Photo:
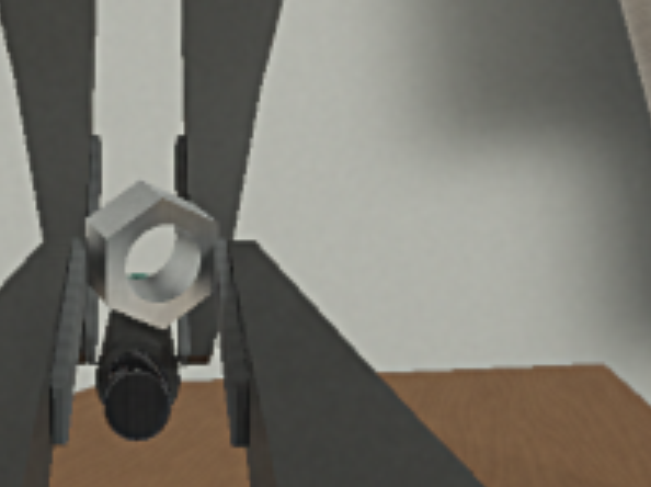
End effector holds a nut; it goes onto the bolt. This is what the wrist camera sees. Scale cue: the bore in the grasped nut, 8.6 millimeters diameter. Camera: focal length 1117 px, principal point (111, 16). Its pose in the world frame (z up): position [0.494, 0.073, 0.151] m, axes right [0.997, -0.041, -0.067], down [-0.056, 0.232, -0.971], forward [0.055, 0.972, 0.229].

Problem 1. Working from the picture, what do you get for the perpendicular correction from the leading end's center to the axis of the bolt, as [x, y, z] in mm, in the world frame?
[-1.6, 1.8, -18.3]
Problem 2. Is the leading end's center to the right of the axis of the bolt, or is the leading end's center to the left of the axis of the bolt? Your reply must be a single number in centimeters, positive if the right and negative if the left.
+0.04
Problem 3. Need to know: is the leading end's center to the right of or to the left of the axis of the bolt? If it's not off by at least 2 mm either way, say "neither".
neither
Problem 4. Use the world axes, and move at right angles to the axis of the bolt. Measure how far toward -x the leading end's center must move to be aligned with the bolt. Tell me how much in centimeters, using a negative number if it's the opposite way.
+0.16
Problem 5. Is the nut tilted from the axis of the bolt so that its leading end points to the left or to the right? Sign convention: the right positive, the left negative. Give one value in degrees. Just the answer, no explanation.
-21
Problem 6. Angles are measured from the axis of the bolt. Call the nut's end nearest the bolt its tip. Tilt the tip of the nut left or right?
Right
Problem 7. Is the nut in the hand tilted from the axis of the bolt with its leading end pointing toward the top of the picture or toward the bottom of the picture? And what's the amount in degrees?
up, 16°
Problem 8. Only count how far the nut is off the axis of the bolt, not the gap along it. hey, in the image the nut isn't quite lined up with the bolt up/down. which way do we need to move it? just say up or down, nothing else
down
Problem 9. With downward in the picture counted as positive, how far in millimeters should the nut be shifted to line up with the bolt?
+18.4 mm
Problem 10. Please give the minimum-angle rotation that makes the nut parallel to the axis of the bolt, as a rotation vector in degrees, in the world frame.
[-18, 3, -20]
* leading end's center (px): (139, 242)
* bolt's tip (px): (137, 406)
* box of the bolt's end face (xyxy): [103, 371, 170, 441]
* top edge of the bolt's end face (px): (136, 371)
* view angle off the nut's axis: 30°
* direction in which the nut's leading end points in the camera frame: [-0.34, -0.16, 0.93]
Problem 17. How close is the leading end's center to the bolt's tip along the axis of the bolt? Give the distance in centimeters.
Unclear from nearly end-on: about 0.00 to 1.10 cm. A side view would help.
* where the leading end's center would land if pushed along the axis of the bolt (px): (140, 240)
